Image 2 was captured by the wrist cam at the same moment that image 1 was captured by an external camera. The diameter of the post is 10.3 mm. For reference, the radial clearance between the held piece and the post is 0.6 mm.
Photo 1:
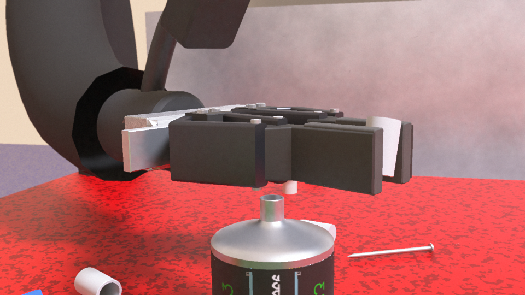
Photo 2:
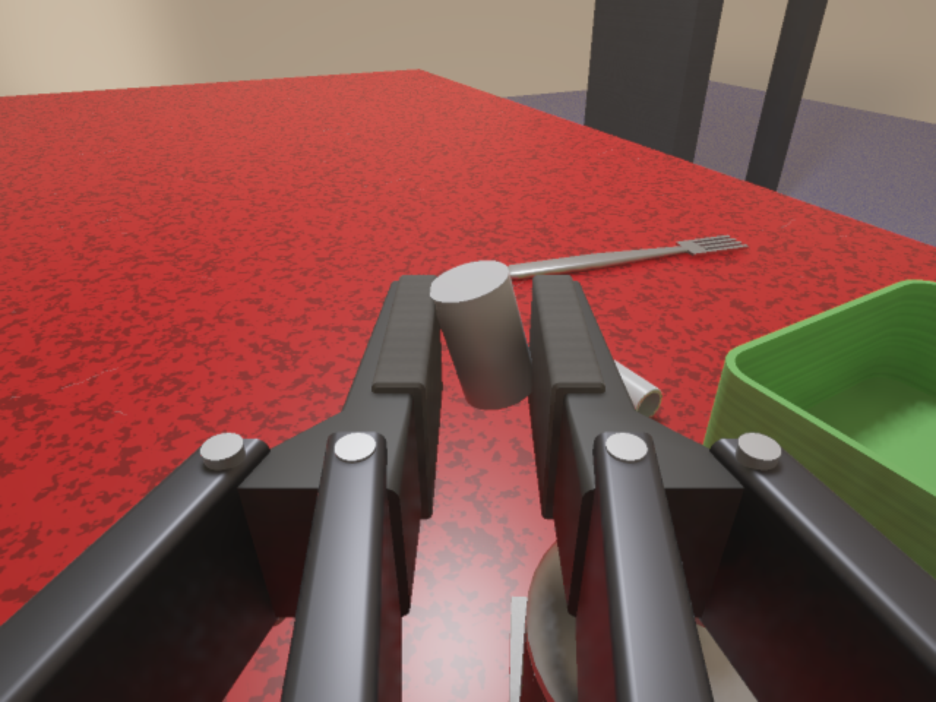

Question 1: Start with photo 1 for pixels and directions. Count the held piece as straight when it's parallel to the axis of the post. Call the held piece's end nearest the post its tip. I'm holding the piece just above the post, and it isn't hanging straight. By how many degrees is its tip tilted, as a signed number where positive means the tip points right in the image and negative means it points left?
-8°
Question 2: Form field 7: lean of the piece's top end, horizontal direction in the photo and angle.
Right, 8°
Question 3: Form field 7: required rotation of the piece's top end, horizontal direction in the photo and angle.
Left, 8°
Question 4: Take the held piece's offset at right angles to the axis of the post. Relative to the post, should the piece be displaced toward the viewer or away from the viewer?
Toward the viewer
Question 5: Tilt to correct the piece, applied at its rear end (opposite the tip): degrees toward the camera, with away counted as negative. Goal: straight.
12°
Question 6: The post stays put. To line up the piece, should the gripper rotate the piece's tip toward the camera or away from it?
Rotate the tip 12° away from the camera.
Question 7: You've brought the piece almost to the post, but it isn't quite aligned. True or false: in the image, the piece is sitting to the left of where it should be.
False
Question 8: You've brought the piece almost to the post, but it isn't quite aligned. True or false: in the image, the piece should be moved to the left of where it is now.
True
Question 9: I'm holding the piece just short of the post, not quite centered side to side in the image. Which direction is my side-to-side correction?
Leftward.
